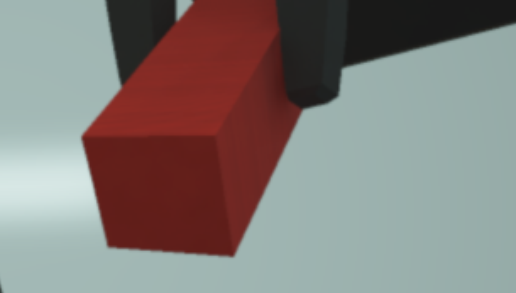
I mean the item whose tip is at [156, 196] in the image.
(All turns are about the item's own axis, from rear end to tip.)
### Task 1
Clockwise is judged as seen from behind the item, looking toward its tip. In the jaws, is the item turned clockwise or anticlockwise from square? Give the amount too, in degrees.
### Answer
anticlockwise, 13°

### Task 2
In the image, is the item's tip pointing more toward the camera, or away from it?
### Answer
toward

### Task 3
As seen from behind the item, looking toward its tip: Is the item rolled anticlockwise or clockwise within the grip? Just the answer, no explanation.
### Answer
anticlockwise
